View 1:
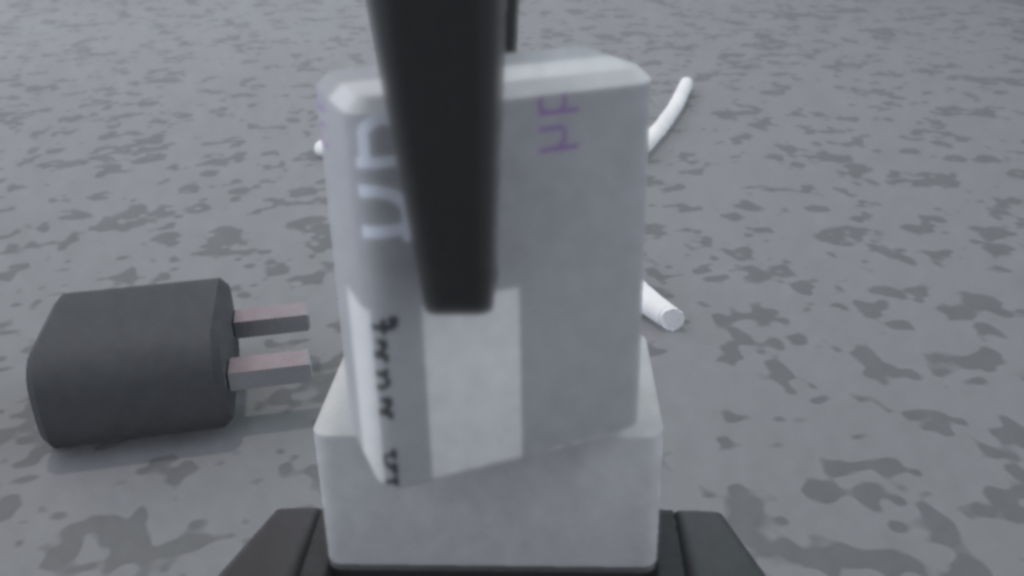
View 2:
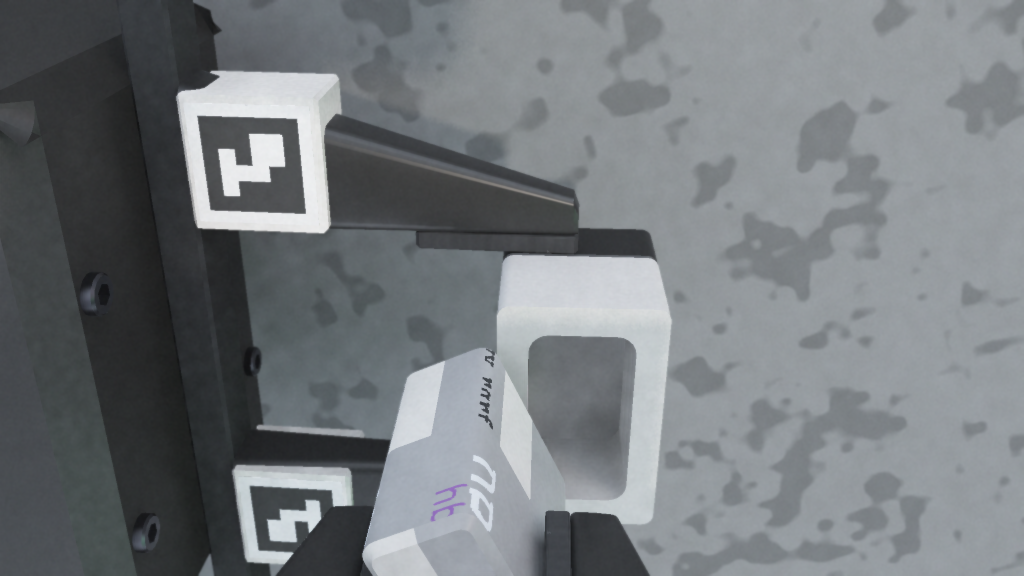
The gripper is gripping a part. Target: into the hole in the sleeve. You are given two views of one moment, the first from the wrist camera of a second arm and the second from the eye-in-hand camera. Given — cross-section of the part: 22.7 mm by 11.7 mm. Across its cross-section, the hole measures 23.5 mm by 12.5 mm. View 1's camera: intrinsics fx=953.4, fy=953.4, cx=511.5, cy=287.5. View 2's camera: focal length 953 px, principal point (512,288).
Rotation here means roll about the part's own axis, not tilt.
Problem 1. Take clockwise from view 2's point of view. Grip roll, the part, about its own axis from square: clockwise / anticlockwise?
anticlockwise
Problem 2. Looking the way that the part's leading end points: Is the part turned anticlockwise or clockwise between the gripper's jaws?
anticlockwise
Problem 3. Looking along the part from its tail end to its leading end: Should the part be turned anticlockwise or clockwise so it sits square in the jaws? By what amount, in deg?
clockwise, 25.1°
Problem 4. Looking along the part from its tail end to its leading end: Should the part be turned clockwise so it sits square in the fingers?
yes
